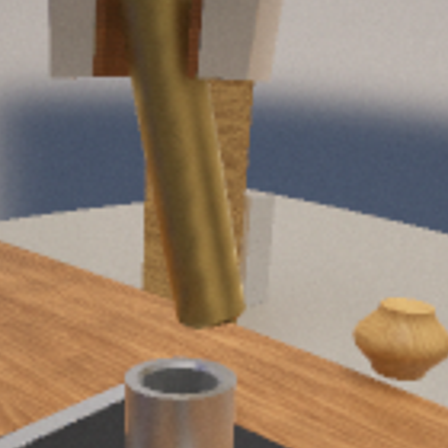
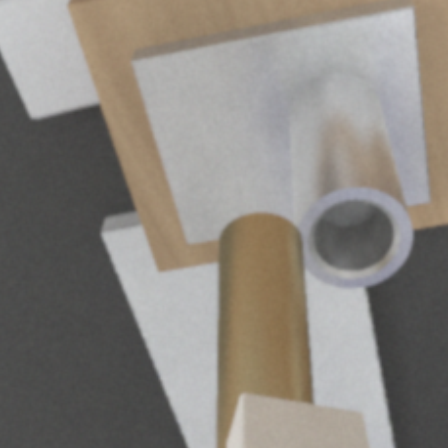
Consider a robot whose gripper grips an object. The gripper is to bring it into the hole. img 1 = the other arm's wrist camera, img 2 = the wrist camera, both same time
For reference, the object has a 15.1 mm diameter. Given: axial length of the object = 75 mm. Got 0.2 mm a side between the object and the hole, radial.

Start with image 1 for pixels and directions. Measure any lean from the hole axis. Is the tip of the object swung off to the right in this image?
Yes.

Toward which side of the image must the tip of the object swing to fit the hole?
Left

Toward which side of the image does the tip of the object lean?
Right

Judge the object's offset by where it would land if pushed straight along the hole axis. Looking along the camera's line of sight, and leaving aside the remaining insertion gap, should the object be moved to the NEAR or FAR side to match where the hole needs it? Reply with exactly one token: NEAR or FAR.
NEAR

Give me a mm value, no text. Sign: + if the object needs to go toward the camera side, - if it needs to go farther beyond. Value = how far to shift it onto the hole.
17.1

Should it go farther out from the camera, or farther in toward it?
Farther in toward the camera, 17.1 mm.

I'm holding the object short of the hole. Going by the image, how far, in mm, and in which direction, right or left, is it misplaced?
6.3 mm, right
